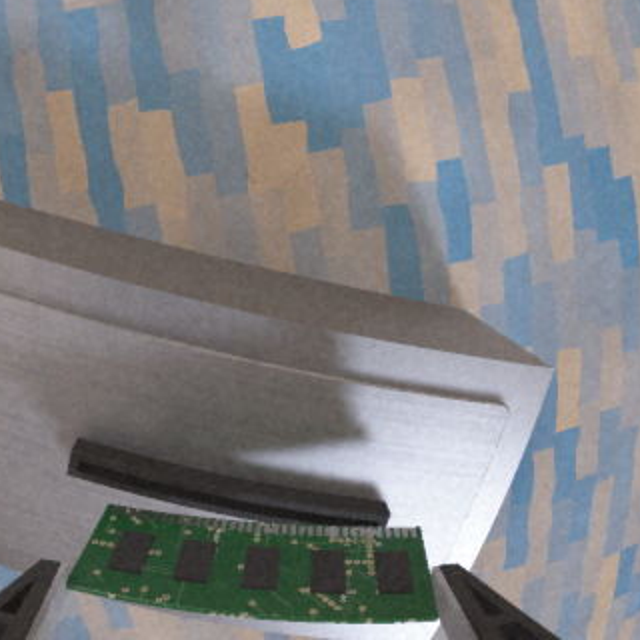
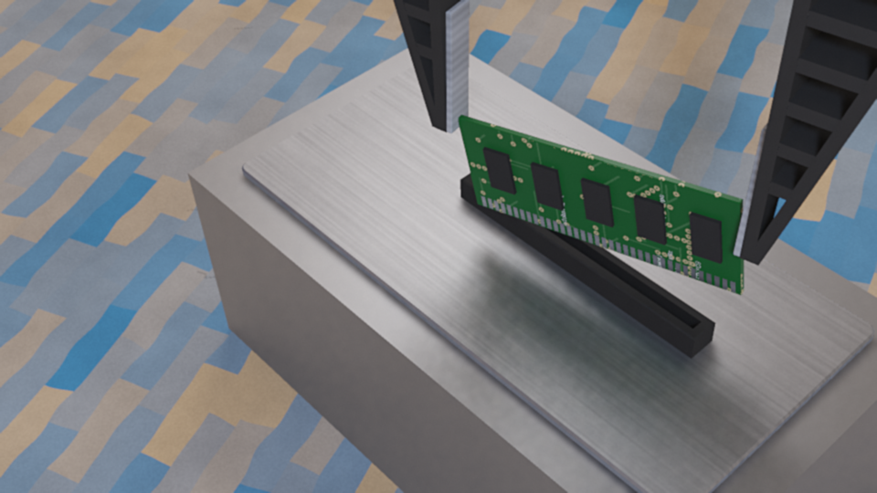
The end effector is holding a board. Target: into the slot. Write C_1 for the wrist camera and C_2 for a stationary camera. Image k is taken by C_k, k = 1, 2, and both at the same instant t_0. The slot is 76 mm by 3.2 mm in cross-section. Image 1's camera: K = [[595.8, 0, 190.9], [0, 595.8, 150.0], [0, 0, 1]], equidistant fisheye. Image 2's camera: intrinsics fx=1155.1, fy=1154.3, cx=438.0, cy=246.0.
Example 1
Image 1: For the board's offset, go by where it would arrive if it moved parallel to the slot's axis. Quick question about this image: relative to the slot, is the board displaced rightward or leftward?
It's displaced rightward.
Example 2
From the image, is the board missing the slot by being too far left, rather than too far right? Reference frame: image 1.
No
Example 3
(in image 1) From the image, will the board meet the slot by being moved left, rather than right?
Yes
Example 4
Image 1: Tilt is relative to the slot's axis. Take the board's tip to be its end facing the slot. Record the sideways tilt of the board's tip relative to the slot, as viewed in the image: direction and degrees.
Right, 7°
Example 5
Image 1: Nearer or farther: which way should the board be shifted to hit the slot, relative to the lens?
Nearer
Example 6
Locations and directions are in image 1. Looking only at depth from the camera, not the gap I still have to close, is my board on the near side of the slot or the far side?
It's on the far side.
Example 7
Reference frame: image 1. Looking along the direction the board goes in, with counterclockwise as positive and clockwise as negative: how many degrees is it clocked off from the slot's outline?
12°
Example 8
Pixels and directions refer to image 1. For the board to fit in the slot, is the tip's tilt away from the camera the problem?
No
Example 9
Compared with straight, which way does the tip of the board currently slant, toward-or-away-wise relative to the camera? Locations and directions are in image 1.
Toward the camera
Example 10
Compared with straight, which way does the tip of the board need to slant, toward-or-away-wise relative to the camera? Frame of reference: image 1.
Away from the camera
